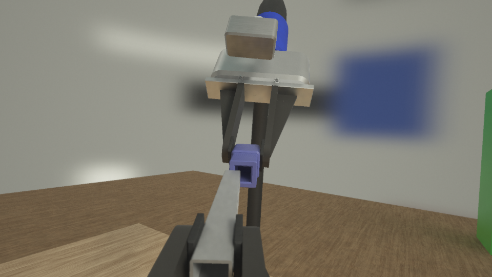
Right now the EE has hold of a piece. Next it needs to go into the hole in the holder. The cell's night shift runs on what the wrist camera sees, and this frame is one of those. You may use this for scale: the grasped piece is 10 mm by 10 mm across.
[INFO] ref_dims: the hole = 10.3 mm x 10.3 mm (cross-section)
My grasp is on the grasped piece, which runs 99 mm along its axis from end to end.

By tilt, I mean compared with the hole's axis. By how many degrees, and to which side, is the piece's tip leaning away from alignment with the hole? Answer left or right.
2 degrees, left
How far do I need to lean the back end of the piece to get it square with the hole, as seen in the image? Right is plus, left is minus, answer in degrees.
-2°
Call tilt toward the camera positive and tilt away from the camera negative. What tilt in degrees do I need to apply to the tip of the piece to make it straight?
+7°
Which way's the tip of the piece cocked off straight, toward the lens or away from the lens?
Away
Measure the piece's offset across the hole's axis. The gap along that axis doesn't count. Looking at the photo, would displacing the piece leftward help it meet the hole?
No
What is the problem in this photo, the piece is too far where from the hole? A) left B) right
A
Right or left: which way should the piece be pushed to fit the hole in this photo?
It should be pushed to the right.
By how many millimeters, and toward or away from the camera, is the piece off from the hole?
4.0 mm away from the camera.
